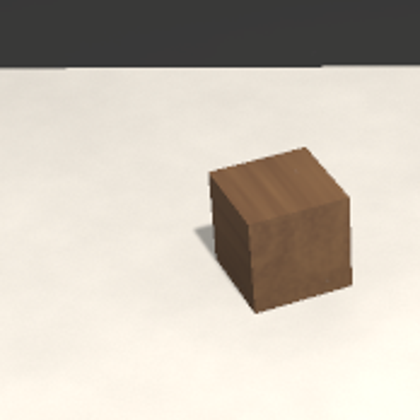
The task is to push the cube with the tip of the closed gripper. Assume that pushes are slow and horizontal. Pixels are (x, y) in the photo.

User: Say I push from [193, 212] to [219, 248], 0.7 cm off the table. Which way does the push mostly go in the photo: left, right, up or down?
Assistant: down

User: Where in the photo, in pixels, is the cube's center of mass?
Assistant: [280, 229]

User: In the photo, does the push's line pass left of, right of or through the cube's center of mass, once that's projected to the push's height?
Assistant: Left of it

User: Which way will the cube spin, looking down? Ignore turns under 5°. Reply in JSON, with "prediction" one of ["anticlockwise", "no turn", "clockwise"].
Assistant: {"prediction": "anticlockwise"}
